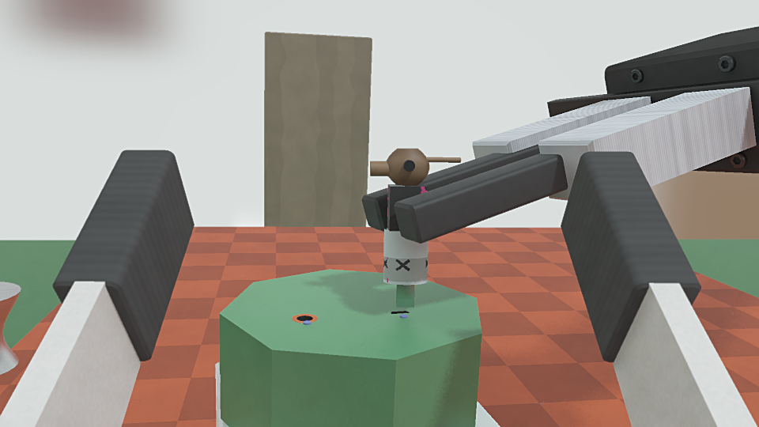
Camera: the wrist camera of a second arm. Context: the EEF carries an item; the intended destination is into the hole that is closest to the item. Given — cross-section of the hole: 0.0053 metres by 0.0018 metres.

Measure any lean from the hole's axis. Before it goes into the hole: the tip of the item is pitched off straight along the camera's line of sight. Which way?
Toward the lens
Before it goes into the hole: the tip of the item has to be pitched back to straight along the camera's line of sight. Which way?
Away from the lens
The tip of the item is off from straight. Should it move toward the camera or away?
away
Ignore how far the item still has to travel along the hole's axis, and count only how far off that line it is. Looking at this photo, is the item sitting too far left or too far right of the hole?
It's sitting too far right.
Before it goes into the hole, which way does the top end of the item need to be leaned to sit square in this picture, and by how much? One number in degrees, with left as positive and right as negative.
-1.6°
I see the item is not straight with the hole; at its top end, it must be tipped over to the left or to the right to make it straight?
It must be tipped to the right.
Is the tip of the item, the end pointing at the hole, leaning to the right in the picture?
Yes
